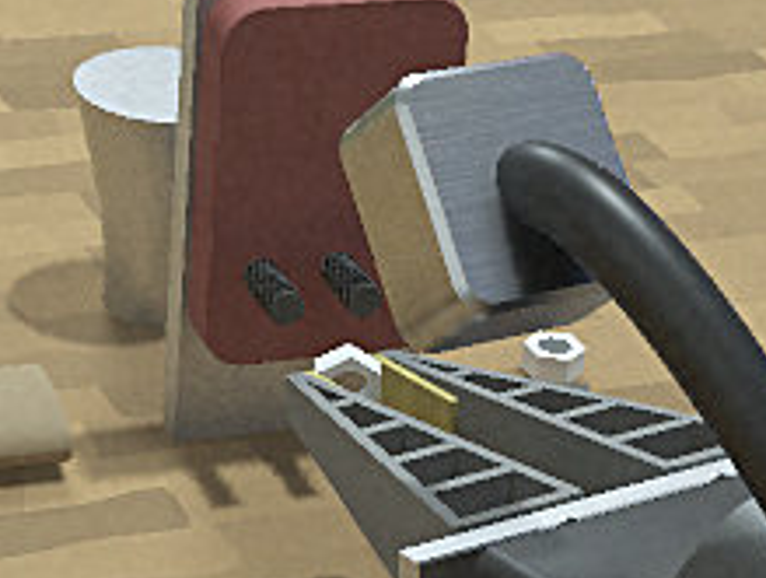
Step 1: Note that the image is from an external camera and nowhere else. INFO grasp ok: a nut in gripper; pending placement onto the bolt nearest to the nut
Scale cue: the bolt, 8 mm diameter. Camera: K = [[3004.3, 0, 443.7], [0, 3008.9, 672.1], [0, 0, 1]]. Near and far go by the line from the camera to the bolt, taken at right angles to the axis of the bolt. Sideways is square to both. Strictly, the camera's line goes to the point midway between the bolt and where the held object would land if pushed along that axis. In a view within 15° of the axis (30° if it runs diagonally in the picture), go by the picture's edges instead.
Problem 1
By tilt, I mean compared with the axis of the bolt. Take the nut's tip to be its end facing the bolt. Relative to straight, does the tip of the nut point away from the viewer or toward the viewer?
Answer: away
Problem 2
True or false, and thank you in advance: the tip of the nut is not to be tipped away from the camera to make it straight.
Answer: True
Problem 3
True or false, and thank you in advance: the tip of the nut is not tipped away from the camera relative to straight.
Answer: False
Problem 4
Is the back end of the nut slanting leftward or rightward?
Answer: It slants leftward.
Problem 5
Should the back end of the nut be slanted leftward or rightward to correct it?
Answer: It should be slanted rightward.
